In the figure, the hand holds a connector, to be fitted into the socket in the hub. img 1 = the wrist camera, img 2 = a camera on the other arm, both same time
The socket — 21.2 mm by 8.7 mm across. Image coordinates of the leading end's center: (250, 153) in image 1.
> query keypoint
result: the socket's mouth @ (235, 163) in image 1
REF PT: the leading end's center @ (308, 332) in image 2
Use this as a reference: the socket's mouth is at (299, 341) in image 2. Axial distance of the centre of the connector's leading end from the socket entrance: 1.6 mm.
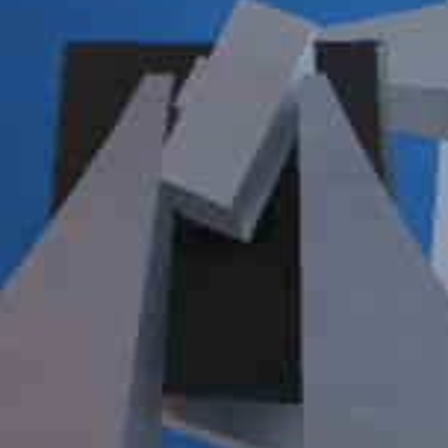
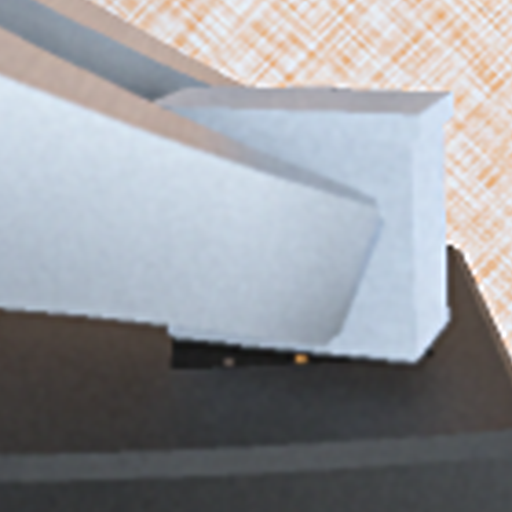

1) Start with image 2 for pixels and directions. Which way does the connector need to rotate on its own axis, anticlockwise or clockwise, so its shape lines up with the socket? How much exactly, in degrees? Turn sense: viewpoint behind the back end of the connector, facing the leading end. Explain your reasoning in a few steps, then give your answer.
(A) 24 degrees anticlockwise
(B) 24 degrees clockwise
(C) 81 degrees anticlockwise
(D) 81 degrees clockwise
Across its leading end, its midline runs from (192, 320) to (432, 343)
Matched to the socket, that would run from (179, 339) to (436, 324)
So it's rolled about 24° clockwise
=> A

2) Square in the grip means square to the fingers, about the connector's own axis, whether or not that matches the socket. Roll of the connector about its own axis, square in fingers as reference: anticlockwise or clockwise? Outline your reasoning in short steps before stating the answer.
Across its leading end, its midline runs from (192, 320) to (432, 343)
Square in the fingers, that would run from (179, 339) to (436, 324)
So it's rolled about 24° clockwise
=> Clockwise

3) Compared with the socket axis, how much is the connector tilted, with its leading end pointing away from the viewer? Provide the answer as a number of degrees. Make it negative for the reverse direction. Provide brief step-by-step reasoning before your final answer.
If it were straight, the connector would be seen about 66° from end-on
It's seen about 69° from end-on
Its back end leans 69 - 66 = 3° away from the viewer, so its leading end points toward the viewer
=> -3
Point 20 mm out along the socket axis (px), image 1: (227, 106)
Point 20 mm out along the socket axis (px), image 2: (289, 107)
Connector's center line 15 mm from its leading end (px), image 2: (299, 152)
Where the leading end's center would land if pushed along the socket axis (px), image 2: (309, 350)
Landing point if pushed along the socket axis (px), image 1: (251, 158)

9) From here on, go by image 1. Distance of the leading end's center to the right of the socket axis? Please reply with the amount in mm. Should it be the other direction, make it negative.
1.9
